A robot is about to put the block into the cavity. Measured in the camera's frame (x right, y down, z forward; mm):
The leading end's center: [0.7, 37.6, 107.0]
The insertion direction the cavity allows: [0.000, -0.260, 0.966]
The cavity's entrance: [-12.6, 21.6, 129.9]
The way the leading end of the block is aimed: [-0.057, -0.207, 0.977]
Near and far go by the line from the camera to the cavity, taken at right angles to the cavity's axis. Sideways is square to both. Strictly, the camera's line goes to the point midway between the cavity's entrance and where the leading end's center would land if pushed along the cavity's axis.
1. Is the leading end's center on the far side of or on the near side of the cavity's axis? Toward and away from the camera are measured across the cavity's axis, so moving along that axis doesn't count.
Far side

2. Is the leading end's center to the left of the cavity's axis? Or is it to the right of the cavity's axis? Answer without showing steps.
Right

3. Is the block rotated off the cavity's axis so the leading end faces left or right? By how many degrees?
Left, 3°

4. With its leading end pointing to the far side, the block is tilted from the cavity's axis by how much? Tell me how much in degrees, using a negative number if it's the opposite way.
+3
